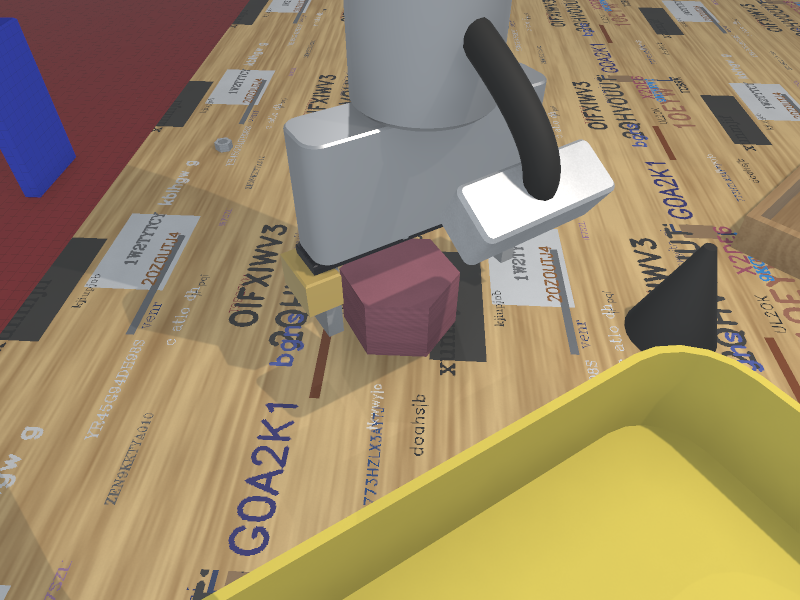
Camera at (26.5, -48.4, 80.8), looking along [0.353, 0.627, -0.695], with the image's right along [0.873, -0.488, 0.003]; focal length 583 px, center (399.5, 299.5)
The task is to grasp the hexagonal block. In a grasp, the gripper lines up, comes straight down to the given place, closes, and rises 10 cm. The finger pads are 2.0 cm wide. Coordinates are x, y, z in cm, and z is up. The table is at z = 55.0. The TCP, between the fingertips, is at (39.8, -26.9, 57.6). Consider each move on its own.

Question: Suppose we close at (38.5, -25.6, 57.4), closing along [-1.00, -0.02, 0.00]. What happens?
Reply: It's held firmly, and lifts cleanly.

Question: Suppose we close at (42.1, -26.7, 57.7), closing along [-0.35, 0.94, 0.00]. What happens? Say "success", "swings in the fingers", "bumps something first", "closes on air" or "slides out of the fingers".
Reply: slides out of the fingers

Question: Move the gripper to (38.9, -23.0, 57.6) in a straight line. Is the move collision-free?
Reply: Yes

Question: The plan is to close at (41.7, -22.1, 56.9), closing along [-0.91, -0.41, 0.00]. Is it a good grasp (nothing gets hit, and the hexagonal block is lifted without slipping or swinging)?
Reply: No

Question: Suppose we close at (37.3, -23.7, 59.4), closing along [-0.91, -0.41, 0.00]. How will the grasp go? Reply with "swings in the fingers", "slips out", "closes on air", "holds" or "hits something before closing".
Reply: closes on air

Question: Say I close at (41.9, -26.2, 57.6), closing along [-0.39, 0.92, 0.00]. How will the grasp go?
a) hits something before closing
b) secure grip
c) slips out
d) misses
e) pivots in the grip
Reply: c
